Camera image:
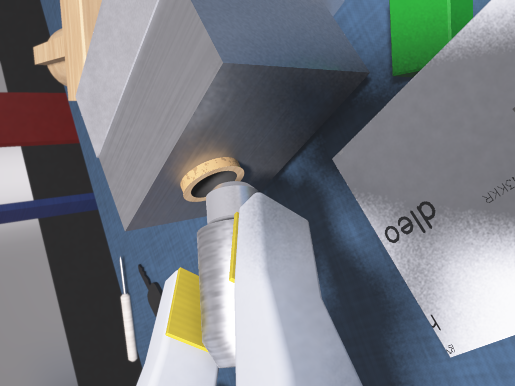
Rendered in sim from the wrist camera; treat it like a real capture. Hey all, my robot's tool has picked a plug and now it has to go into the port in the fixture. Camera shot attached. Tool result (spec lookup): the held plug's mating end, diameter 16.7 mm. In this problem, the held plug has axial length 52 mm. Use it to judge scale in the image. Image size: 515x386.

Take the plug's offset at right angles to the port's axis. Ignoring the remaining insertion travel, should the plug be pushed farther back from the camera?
Yes.

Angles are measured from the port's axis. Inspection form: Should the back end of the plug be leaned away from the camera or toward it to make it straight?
The back end should be leaned 2° away from the camera.

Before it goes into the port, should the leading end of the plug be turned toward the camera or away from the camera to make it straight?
toward

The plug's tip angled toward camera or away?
away

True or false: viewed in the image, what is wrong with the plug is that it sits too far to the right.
True

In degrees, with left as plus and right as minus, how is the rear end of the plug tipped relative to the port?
+19°

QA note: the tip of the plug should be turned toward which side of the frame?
Left

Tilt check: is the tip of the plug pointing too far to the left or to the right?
right
